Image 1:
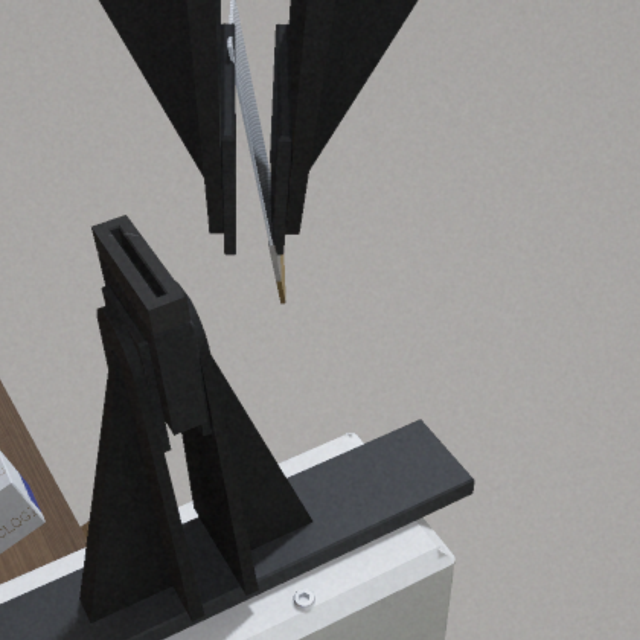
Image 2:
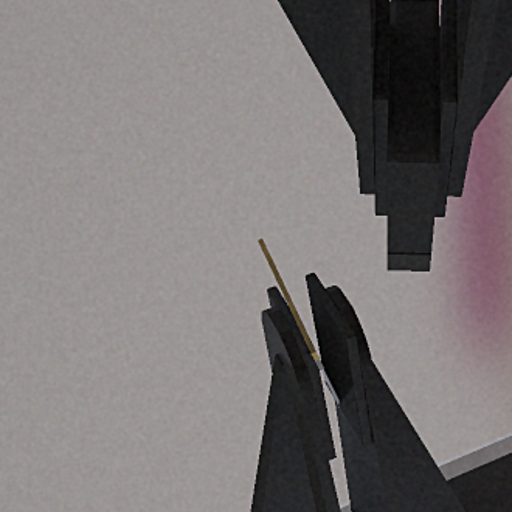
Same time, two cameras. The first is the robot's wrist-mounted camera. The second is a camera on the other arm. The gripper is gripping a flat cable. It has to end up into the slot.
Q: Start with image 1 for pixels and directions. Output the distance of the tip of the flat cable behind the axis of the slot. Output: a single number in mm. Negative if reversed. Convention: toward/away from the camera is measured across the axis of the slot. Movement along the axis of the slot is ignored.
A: -9.2
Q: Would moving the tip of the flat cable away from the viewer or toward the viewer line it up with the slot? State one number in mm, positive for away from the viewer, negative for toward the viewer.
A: 9.2
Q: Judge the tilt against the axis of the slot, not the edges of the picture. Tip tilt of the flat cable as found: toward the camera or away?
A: As found, the tip is tilted 6° toward the camera.
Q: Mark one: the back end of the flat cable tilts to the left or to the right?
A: left
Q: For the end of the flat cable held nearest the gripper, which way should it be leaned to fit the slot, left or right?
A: right
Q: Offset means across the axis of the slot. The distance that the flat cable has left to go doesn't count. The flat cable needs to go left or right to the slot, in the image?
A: Left
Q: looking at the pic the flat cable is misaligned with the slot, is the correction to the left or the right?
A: to the left
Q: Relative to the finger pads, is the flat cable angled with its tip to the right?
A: yes
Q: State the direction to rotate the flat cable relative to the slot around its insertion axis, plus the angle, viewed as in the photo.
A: counterclockwise, 26°
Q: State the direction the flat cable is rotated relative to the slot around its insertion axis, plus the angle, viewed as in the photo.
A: clockwise, 26°
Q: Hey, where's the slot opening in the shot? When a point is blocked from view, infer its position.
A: [136, 259]
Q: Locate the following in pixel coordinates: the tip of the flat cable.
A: [282, 267]
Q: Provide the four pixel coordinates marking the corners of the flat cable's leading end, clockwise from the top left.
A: [278, 235], [283, 234], [285, 303], [280, 303]
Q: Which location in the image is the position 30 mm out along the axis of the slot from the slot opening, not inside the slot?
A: [100, 86]
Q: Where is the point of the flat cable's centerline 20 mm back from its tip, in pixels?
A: [257, 148]
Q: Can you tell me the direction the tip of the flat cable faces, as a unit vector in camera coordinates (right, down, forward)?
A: [0.18, 0.72, 0.67]
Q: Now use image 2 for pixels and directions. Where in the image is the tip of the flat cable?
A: [286, 295]
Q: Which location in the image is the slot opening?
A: [409, 197]
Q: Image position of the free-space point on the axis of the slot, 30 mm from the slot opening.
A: [405, 285]
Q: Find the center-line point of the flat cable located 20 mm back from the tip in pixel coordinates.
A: [305, 333]
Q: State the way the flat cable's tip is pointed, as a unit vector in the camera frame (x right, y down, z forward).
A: [-0.01, -0.21, -0.98]
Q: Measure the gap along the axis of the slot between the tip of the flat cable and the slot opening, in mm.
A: 1.7
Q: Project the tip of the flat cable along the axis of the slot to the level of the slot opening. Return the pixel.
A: [285, 290]
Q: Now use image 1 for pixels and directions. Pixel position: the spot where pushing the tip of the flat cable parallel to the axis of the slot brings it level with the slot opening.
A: [282, 276]
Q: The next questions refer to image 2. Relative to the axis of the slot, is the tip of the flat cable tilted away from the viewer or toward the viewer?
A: toward
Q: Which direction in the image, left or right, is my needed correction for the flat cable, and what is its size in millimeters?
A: Right, 19.6 mm
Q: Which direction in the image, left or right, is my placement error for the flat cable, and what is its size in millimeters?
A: Left, 19.6 mm
